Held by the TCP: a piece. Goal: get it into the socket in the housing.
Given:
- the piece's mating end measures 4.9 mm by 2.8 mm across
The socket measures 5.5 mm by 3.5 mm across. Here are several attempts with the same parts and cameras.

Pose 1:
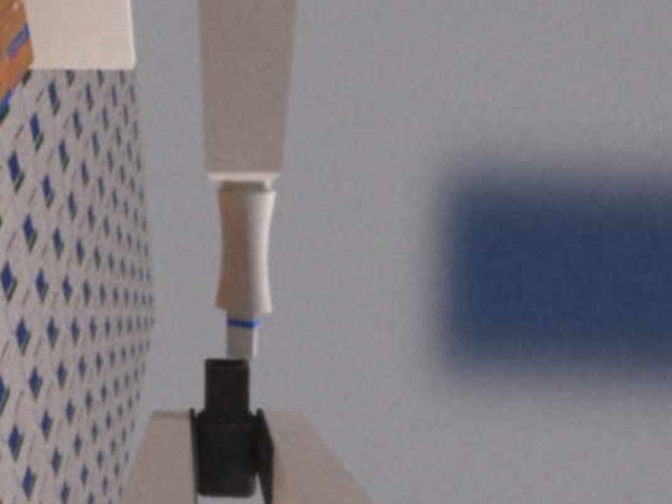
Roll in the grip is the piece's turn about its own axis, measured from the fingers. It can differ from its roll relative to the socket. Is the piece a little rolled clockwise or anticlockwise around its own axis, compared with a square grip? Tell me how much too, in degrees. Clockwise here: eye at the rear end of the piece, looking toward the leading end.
Clockwise, 20°

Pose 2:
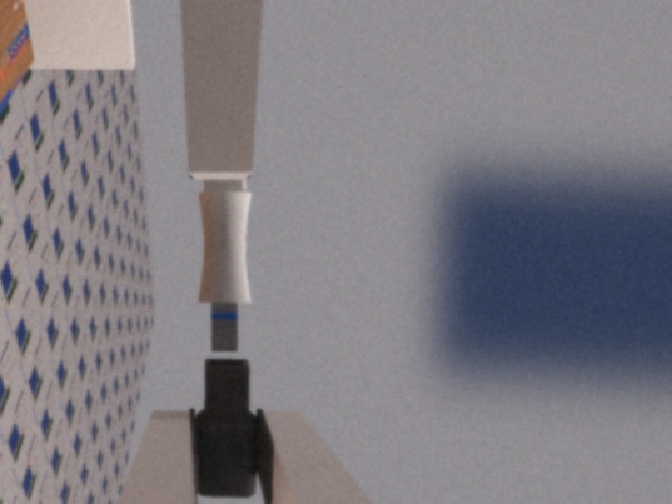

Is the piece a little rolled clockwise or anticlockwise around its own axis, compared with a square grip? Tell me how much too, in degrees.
Anticlockwise, 3°

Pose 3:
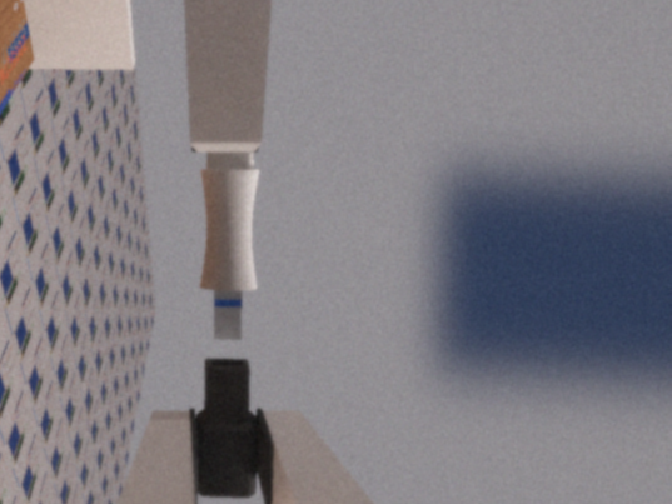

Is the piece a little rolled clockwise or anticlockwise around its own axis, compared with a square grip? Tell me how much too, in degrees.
0°

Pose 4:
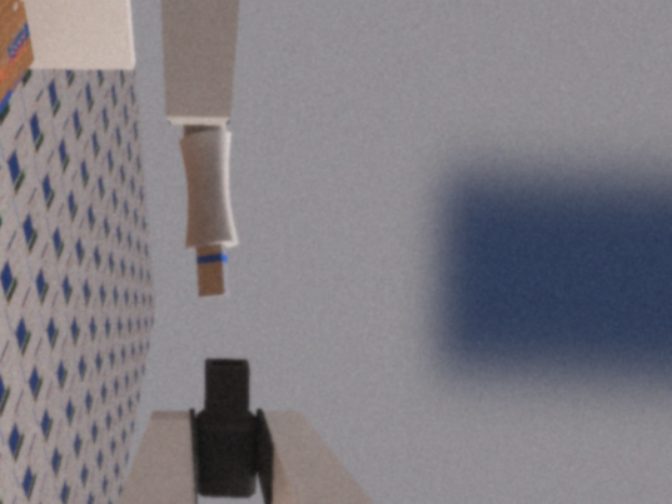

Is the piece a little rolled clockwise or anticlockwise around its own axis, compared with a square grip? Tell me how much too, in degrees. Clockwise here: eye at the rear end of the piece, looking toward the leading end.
Clockwise, 18°
